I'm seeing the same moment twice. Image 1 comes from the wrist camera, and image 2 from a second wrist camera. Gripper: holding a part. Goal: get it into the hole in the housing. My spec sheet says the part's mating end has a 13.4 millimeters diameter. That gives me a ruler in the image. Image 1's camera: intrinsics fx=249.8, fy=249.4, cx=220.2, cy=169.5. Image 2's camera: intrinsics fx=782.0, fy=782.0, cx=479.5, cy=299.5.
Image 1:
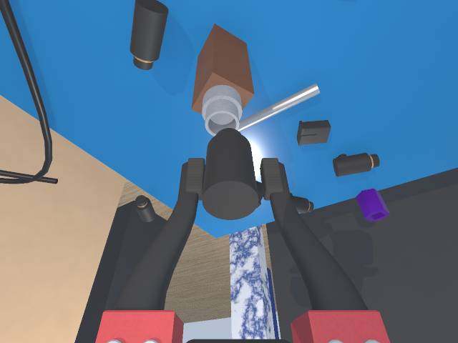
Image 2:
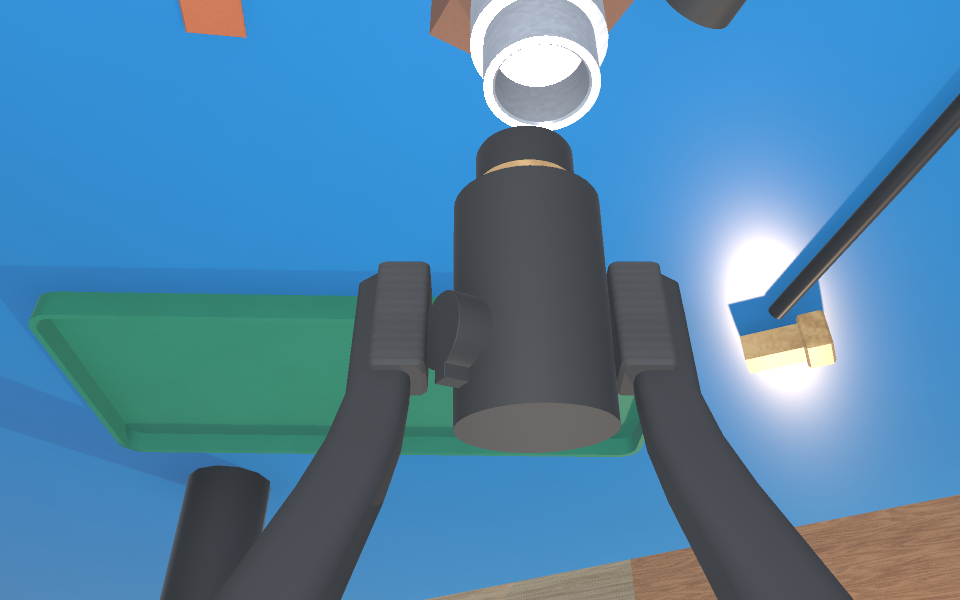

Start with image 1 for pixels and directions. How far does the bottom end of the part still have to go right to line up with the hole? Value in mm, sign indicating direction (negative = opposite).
-3.1
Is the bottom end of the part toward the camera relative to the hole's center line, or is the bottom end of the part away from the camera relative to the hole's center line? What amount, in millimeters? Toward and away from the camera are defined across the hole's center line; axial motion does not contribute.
Toward, 1.6 mm
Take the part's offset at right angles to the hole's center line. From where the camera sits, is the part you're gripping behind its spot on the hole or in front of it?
In front
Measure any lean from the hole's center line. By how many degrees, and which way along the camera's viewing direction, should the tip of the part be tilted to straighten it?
10° toward the camera
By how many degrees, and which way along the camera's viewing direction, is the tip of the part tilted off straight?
10° away from the camera
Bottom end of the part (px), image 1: (228, 139)
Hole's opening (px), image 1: (222, 125)
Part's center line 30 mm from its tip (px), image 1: (229, 183)
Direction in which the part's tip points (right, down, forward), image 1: [0.01, -0.63, 0.77]
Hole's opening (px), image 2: (542, 86)
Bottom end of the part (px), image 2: (523, 155)
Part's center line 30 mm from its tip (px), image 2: (533, 355)
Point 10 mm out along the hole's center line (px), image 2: (545, 132)
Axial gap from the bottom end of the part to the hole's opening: 12.8 mm
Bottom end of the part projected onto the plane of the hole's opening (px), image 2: (520, 95)
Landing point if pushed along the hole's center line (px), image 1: (228, 122)
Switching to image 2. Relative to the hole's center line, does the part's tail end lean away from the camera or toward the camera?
Away
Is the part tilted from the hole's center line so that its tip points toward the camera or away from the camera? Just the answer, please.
Toward
